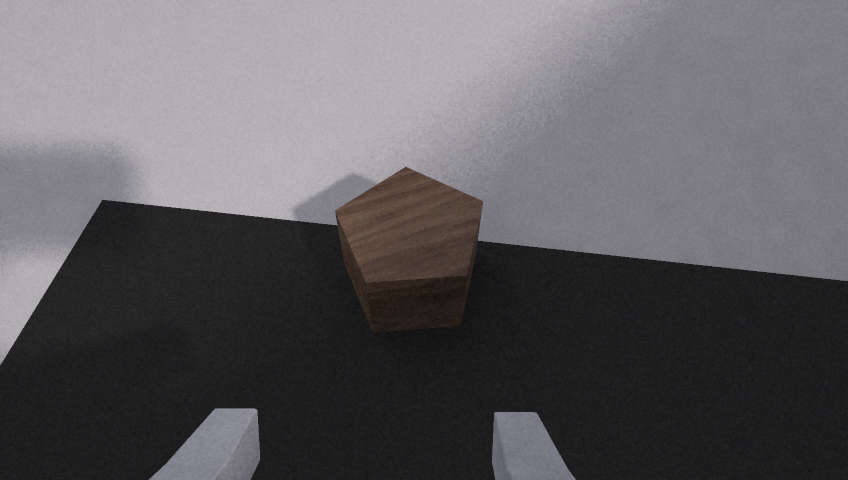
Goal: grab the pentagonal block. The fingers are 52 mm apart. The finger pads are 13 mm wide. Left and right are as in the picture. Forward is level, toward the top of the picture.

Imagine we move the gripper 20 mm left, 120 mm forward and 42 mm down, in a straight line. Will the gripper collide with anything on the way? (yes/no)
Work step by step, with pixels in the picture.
Path of the gripper's tip: (375, 436) to (347, 172)
Height above the table: 68 mm to 26 mm
After 86 mm, a finger hits the pentagonal block at (430, 247).
Answer: yes

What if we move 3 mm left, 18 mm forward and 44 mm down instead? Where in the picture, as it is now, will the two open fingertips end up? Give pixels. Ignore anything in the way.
(290, 421) and (462, 424)

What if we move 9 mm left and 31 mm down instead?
(251, 473) and (447, 475)

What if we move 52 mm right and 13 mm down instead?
(487, 453) and (703, 456)
